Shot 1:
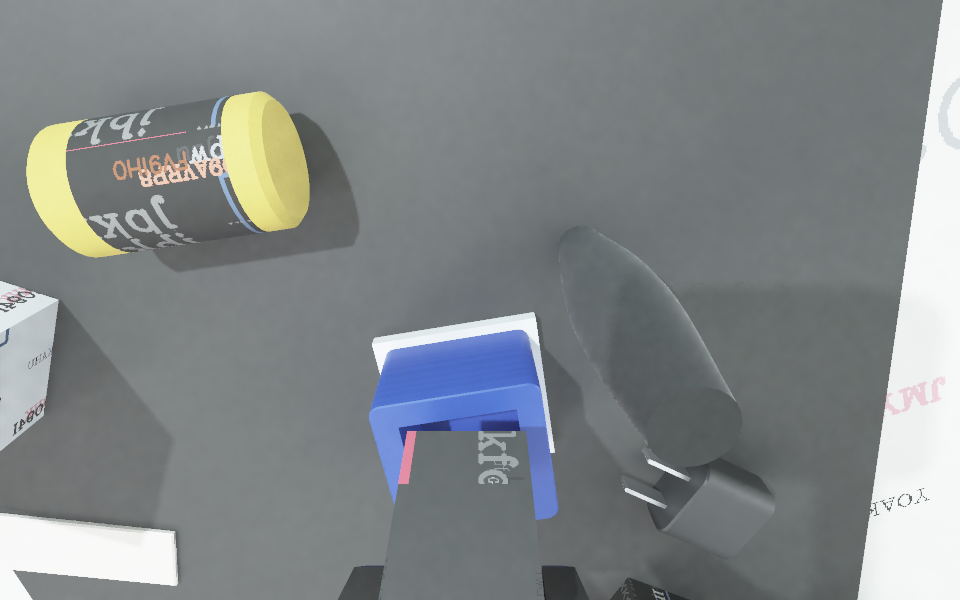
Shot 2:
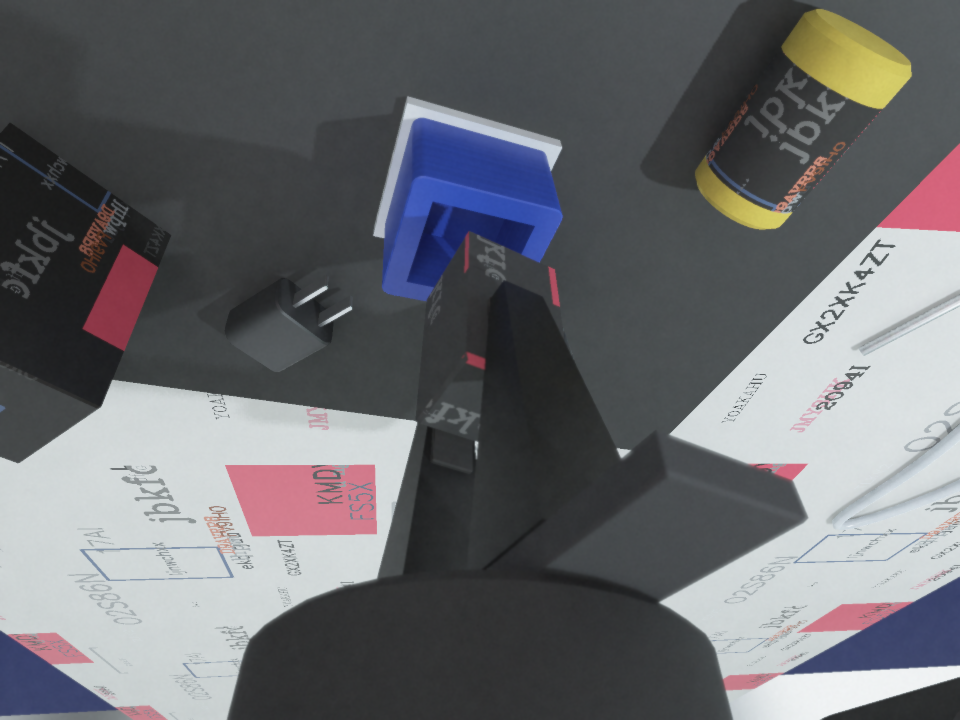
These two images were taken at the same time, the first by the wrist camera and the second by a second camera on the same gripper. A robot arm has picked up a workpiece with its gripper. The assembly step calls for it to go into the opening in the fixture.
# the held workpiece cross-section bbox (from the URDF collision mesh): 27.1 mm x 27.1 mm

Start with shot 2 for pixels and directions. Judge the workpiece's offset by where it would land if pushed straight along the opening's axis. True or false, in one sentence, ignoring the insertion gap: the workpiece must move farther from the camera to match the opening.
False, it must not move farther from the camera.
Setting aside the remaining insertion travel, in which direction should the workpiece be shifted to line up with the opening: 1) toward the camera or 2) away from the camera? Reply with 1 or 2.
1
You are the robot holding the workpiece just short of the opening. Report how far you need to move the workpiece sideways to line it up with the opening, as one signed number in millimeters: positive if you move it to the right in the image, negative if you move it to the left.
-5.1 mm
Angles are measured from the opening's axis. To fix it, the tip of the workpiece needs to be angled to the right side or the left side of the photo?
It needs to be angled to the left side.
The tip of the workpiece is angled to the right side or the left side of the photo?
It is angled to the right side.
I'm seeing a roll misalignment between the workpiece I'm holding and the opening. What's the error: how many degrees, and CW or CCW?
10° CW
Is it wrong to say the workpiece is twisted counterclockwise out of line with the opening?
Yes
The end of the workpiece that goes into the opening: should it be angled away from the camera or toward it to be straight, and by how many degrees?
Toward the camera, 4°
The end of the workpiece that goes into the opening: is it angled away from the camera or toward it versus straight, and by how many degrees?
Away from the camera, 4°
